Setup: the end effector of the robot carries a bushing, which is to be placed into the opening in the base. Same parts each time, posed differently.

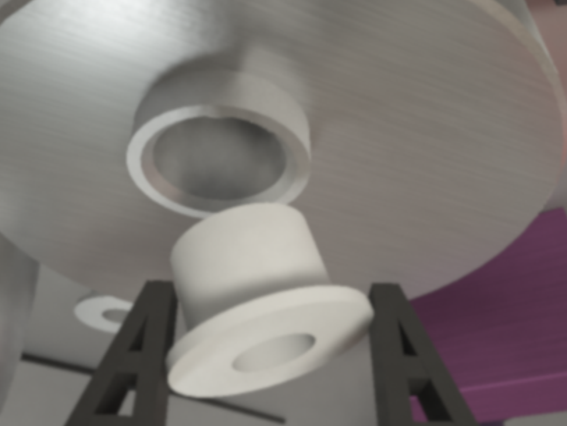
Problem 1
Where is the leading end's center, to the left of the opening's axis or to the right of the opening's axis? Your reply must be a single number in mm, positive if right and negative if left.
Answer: 4.1
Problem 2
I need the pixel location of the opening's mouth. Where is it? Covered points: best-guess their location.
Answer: (218, 169)
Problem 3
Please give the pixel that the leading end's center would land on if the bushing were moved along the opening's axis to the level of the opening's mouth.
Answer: (243, 170)
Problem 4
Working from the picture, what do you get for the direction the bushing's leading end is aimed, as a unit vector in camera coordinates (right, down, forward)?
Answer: [-0.28, -0.77, 0.58]

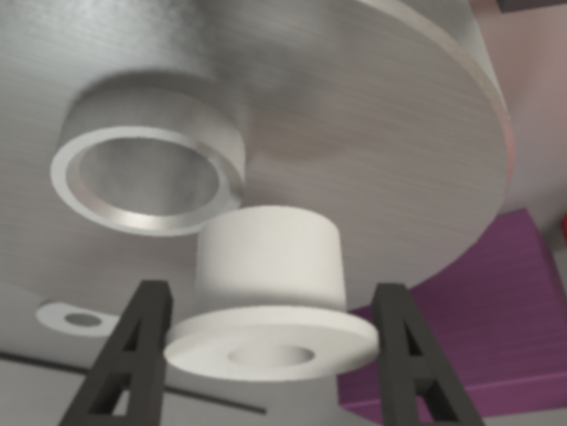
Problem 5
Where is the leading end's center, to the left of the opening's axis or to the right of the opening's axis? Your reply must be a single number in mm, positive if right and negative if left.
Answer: 19.1
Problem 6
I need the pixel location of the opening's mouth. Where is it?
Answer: (149, 188)
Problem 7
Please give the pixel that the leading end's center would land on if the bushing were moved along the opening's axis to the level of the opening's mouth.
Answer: (268, 189)
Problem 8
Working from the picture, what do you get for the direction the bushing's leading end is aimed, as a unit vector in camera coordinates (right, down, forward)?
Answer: [-0.01, -0.84, 0.54]

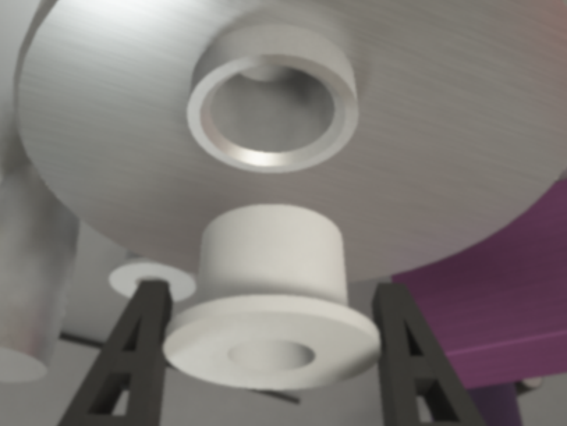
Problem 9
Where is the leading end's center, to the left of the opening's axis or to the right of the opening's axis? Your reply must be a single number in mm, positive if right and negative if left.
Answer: 0.0
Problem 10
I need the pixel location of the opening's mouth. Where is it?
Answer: (272, 120)
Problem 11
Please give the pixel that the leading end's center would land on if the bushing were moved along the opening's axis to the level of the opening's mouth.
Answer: (272, 120)
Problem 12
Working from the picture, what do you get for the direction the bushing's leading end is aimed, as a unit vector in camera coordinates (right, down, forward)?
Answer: [0.03, -0.79, 0.61]

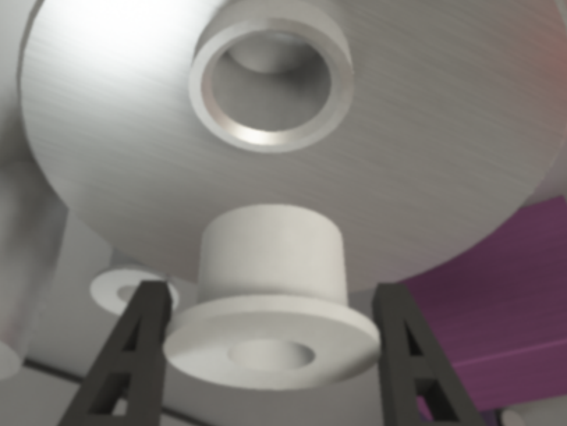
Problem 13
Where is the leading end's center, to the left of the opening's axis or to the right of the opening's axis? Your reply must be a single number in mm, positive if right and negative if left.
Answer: 0.6
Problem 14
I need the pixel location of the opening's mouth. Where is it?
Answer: (270, 92)
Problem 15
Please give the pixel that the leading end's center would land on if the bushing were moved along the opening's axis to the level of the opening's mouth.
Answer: (273, 112)
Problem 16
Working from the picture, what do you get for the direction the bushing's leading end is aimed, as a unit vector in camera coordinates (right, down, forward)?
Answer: [0.03, -0.79, 0.61]

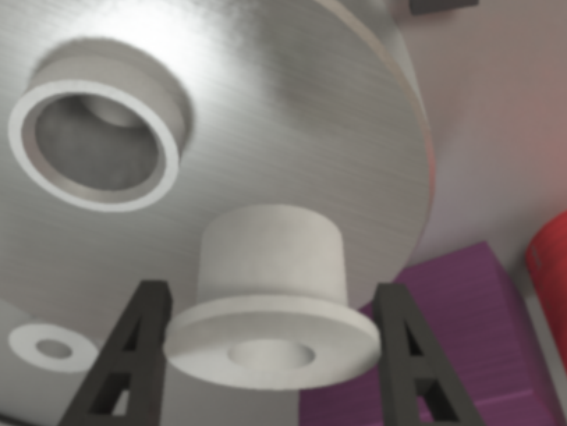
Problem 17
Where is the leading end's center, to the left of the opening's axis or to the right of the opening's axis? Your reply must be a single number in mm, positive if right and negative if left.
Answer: 31.8
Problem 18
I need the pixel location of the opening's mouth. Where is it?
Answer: (94, 152)
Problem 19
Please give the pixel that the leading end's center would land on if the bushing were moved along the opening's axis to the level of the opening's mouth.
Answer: (276, 162)
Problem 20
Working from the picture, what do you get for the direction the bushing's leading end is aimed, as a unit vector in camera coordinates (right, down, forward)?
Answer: [0.03, -0.79, 0.61]

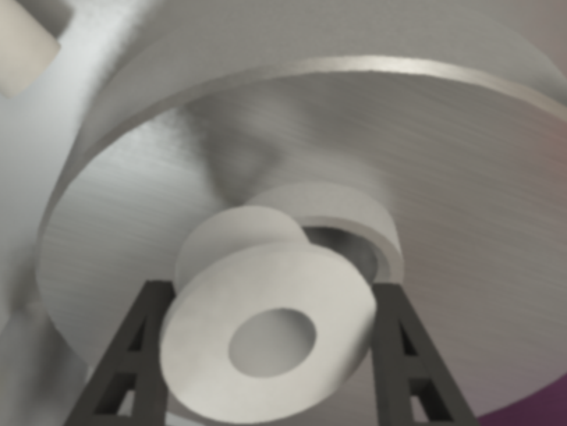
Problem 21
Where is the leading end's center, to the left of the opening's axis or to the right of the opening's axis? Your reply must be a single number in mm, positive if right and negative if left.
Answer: -10.9
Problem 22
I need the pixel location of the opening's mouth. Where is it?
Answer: (311, 279)
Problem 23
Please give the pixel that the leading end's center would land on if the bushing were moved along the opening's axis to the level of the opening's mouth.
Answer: (244, 246)
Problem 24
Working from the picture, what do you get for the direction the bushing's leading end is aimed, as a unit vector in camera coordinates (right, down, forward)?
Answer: [-0.23, -0.45, 0.86]

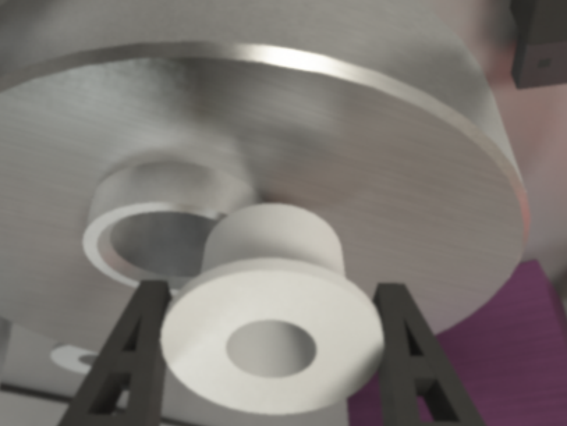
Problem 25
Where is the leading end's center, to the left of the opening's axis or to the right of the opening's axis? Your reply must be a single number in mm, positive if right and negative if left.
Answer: 15.4
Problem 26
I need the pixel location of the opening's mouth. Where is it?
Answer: (176, 255)
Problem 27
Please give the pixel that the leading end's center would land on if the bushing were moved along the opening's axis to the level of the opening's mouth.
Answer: (272, 239)
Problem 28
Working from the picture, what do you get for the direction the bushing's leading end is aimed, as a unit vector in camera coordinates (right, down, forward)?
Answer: [0.05, -0.57, 0.82]

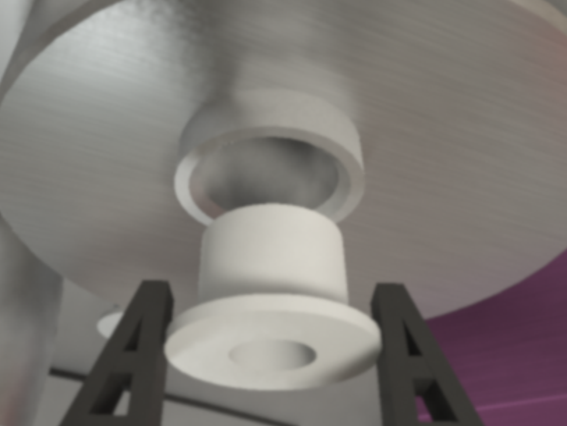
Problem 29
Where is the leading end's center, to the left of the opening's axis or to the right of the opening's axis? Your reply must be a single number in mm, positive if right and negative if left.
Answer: 0.4
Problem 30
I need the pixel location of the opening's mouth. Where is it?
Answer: (269, 190)
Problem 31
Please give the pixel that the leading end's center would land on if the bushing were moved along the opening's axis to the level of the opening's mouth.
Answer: (271, 192)
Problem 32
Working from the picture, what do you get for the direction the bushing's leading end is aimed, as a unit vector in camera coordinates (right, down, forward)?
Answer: [0.02, -0.79, 0.62]
